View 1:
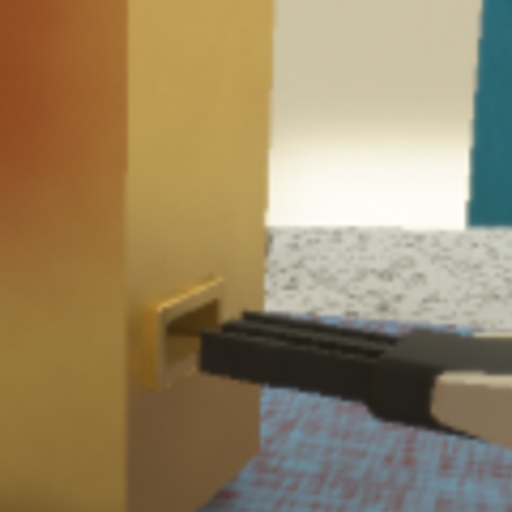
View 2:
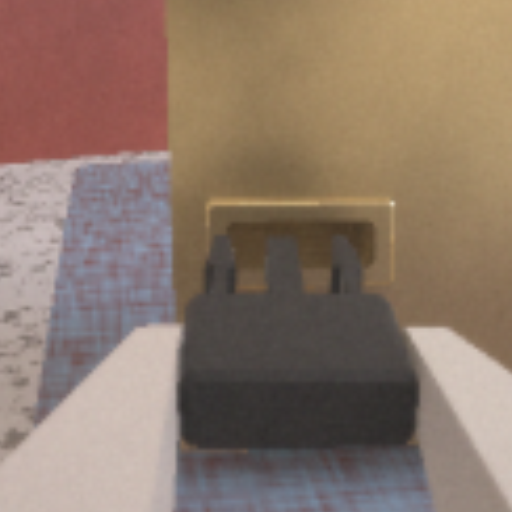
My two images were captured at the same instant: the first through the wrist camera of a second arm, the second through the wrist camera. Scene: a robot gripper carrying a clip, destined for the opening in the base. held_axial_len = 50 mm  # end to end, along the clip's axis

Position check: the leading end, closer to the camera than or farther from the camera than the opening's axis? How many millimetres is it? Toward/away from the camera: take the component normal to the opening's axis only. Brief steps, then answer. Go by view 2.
View 2: leading end at [280, 256], opening at [300, 245]
View 1: leading end at [222, 339], opening at [193, 331]
Let g be the gap along the axis, d the offset away from view 2's camera, and s the offset to the right in view 2
s ≈ -3.4 mm
In view 2 it looks 0.9 mm out along the axis: 0.27 g + 0.96 d + 0.04 s = 0.9
In view 1 it looks 4.7 mm out along the axis: 0.93 g + 0.15 d + 0.33 s = 4.7
Solving: g = 6.4 mm, d = -0.7 mm
So: 0.7 mm closer
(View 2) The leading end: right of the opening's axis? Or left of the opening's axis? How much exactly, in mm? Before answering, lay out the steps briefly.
Leading end at [280, 256], opening at [300, 245]
Gap along the axis ≈ 6.4 mm
Pushed straight in, it lands at [278, 245]
Its miss has a component of 22.1 px left
Scale that way ≈ 6.49 px/mm
Offset = 22.1 / 6.49 = 3.4 mm
So: 3.4 mm left
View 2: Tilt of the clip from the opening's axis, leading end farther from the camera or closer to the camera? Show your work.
If it were straight, the clip would be seen about 16° from end-on
It's seen about 19° from end-on
Its back end leans 19 - 16 = 3° farther from the camera, so its leading end points closer to the camera
So: Closer
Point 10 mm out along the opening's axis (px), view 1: [251, 337]
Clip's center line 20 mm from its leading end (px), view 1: [345, 361]
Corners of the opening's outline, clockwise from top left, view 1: [166, 322], [219, 296], [218, 339], [165, 370]
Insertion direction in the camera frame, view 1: [-0.88, -0.11, 0.45]
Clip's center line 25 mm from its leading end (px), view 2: [287, 321]
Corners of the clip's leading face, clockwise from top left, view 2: [213, 234], [346, 235], [344, 277], [213, 276]
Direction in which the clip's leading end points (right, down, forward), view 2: [-0.08, -0.38, 0.92]
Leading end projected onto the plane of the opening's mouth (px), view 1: [185, 335]
